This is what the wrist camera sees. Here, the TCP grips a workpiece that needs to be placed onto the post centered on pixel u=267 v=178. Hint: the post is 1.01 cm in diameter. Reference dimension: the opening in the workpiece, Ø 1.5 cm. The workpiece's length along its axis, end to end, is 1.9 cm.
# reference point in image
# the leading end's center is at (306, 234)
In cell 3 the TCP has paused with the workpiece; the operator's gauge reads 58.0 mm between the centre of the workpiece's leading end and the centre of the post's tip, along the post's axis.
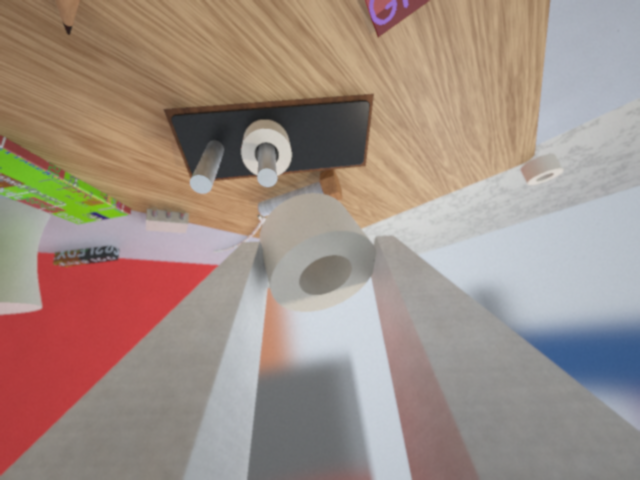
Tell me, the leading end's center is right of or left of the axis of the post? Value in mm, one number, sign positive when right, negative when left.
12.9
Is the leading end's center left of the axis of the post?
No
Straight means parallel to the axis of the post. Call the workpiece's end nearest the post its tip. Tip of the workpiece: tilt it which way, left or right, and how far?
9° to the right
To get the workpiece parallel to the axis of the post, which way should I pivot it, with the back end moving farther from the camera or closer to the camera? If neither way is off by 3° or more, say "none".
none
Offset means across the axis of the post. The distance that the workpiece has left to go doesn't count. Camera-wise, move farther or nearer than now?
Farther
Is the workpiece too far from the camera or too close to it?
Too close to the camera, by 7.5 mm.
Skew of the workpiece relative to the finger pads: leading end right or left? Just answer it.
Left
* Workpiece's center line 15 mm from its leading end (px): (321, 266)
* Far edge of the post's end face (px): (268, 186)
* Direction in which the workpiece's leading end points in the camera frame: [-0.30, -0.62, 0.73]
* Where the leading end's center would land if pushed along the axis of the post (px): (291, 162)
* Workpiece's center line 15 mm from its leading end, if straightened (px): (313, 268)
